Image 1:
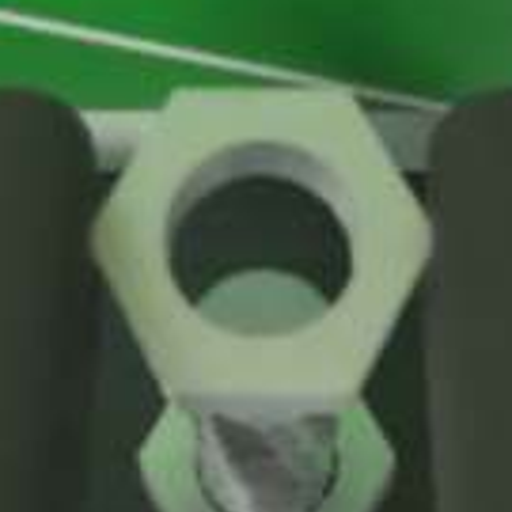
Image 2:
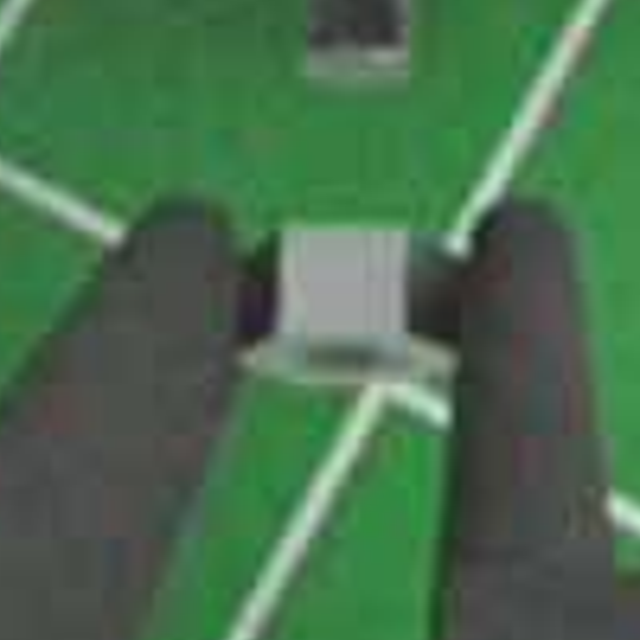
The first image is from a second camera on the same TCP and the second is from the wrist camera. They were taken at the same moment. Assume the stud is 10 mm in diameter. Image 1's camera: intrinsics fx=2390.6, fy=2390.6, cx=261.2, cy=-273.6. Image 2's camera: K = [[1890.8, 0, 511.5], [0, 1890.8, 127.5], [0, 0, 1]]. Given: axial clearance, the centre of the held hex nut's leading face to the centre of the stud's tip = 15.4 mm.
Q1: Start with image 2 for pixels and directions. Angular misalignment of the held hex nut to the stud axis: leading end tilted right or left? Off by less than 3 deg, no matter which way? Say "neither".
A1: neither
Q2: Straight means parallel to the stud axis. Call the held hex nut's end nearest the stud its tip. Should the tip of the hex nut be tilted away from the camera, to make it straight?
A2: No
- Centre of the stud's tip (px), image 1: [263, 344]
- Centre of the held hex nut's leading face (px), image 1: [261, 266]
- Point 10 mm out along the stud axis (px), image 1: [262, 296]
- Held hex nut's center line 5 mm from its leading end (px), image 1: [261, 249]
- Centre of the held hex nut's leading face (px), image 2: [353, 256]
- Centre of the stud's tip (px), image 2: [355, 71]
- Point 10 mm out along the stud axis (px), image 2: [353, 190]
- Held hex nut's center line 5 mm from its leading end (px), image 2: [351, 316]
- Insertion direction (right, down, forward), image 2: [-0.01, -0.97, 0.24]
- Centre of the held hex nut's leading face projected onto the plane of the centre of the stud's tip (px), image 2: [355, 71]
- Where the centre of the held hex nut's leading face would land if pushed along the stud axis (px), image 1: [263, 344]
